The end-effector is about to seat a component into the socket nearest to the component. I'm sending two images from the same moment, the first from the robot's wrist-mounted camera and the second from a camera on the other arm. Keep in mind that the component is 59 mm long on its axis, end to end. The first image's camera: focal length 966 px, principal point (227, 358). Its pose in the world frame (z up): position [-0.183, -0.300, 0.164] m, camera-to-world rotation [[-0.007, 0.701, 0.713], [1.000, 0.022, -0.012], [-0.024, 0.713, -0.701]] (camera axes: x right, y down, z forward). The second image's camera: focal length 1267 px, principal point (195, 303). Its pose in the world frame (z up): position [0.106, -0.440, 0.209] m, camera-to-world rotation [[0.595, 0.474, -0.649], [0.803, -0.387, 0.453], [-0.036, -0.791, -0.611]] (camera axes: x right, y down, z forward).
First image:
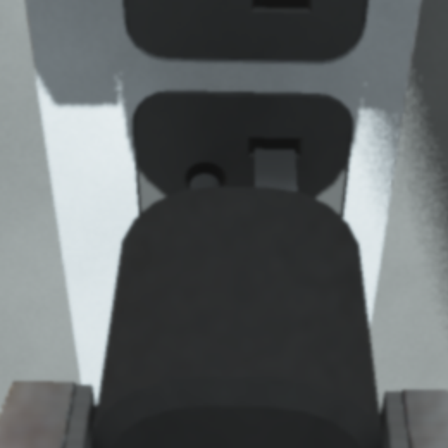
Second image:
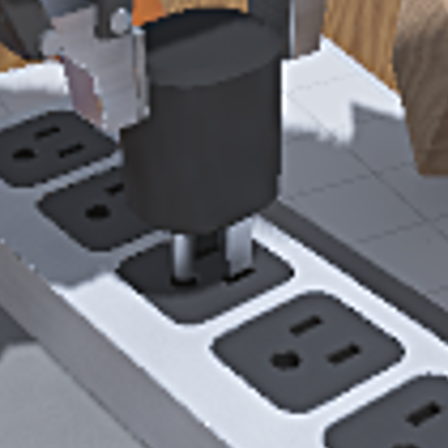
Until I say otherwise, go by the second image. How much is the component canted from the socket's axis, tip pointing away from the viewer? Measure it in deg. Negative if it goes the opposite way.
0
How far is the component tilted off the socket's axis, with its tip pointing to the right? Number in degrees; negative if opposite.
-1
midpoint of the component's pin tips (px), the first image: (241, 185)
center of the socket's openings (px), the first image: (241, 180)
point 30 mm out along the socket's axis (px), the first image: (238, 304)
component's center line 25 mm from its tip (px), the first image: (239, 288)
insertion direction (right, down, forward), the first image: [0.02, -0.71, 0.70]
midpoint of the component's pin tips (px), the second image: (204, 266)
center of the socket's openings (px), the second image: (204, 270)
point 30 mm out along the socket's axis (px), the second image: (200, 161)
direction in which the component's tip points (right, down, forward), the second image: [0.03, 0.79, 0.61]
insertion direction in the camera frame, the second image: [0.04, 0.79, 0.61]
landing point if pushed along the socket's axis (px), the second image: (204, 270)
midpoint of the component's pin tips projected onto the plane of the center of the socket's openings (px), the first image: (241, 180)
